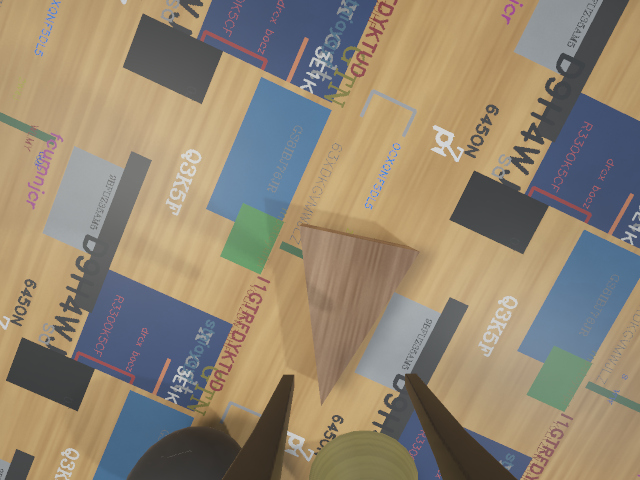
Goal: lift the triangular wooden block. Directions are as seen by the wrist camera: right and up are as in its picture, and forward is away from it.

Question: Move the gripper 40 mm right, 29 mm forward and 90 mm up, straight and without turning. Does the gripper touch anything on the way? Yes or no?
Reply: No

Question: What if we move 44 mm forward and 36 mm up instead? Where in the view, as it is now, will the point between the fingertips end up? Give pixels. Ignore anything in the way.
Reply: [342, 283]

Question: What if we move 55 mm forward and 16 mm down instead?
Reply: [341, 367]

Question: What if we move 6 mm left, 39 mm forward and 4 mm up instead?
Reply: [333, 343]

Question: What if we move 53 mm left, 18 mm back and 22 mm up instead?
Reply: [215, 341]

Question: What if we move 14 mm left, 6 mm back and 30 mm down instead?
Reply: [318, 457]

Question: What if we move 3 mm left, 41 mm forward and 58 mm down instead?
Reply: [338, 452]

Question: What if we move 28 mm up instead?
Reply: [349, 314]

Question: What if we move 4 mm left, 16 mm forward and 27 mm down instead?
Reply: [337, 421]
